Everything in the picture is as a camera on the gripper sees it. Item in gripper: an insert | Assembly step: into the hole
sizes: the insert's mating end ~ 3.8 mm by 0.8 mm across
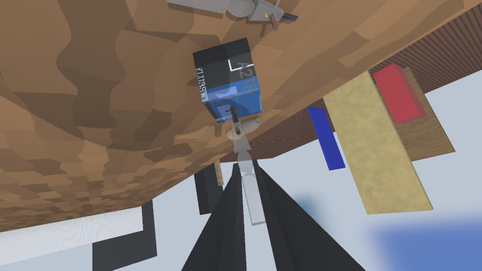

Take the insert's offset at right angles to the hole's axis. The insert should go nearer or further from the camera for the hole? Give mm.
Further, 5.4 mm.

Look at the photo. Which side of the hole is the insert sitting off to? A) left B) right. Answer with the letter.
B

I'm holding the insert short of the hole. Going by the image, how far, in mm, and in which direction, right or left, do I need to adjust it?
3.7 mm, left

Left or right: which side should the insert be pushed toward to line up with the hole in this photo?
left

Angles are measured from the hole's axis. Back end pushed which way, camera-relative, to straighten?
Toward the camera.
